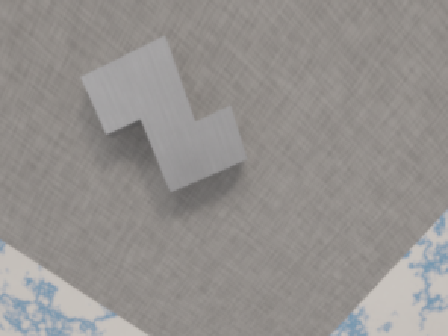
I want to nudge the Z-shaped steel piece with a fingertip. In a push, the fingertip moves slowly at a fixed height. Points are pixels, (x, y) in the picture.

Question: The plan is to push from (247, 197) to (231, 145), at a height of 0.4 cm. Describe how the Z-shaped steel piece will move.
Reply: It slides, and turns counterclockwise by about 15° (seen from above).
